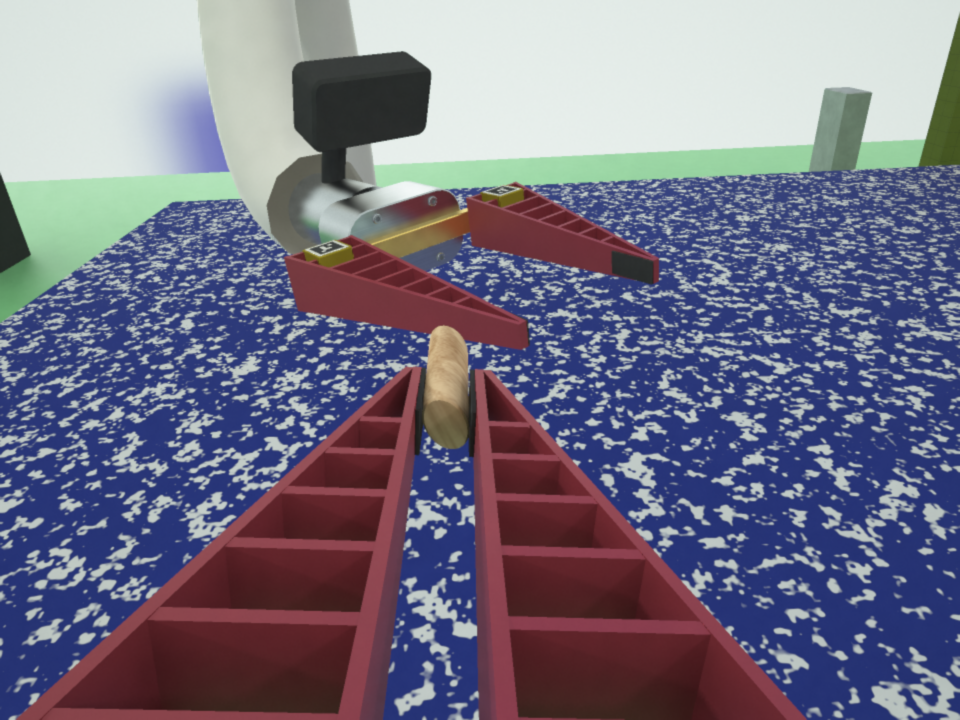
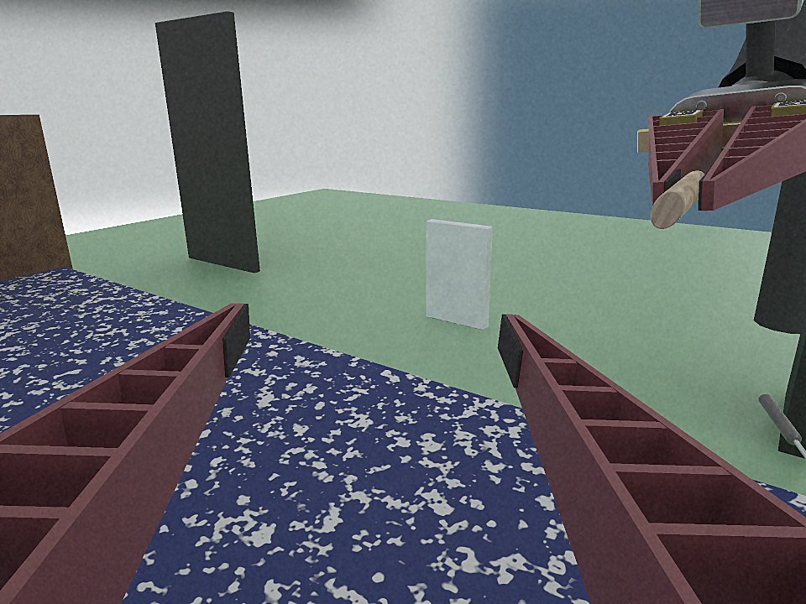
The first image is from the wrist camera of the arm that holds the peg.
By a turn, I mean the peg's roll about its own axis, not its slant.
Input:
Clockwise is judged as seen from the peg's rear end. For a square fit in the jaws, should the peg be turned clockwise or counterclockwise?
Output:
Clockwise
